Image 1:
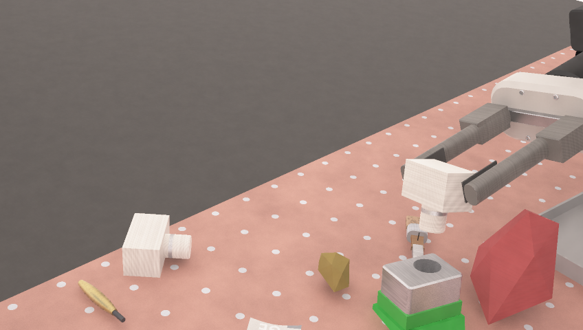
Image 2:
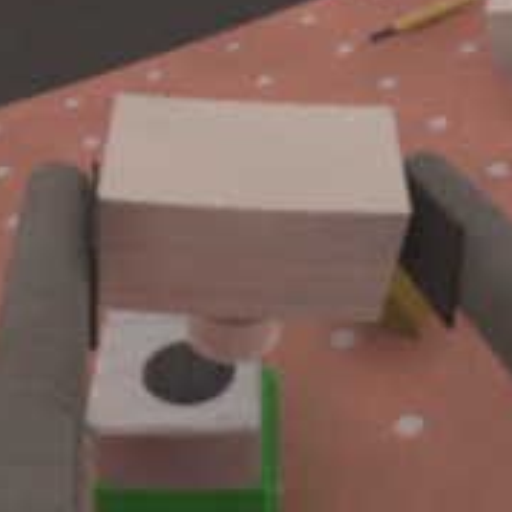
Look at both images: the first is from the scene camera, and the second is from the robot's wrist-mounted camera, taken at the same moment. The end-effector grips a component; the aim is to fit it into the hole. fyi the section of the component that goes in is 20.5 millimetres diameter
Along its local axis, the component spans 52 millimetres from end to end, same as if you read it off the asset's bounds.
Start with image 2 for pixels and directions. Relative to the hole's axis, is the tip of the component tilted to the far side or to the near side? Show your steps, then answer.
If it were straight, the component would be seen about 45° from end-on
It's seen about 37° from end-on
Its back end leans 45 - 37 = 8° to the near side, so its tip points to the far side
Answer: far side
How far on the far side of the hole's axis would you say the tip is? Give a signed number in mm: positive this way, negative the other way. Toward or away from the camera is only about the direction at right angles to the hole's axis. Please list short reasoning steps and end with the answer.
Image 2: tip at (231, 328), hole at (188, 371)
Image 1: tip at (431, 229), hole at (427, 265)
Let g be the gap along the axis, d the offset away from image 2's camera, and s the offset to the right in image 2
s ≈ 10.2 mm
In image 2 it looks 8.6 mm out along the axis: 0.68 g + 0.73 d - 0.02 s = 8.6
In image 1 it looks 28.7 mm out along the axis: 0.88 g - 0.34 d + 0.34 s = 28.7
Solving: g = 24.5 mm, d = -10.8 mm
Answer: -10.8
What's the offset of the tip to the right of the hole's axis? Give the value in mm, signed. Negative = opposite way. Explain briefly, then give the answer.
Tip at (231, 328), hole at (188, 371)
Gap along the axis ≈ 24.6 mm
Pushed straight in, it lands at (235, 401)
Its miss has a component of 44.5 px right
Scale that way ≈ 4.38 px/mm
Offset = 44.5 / 4.38 = 10.2 mm
Answer: 10.2
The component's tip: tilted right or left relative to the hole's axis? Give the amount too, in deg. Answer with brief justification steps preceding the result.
Tip at (231, 328)
50 mm back along its center line: (254, 160)
If it were straight, that would be at (219, 135)
The difference has a component of 31.1 px right
At about 5.56 px/mm, that's 31.1 / 5.56 = 5.6 mm
Its back end leans asin(5.6 / 50) = 6° that way, so its tip points left
Answer: left, 6 deg
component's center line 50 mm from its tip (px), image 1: (440, 168)
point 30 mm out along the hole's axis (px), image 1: (430, 231)
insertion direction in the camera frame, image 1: [-0.02, 0.93, 0.36]
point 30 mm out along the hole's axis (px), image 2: (179, 281)
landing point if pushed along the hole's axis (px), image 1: (428, 257)
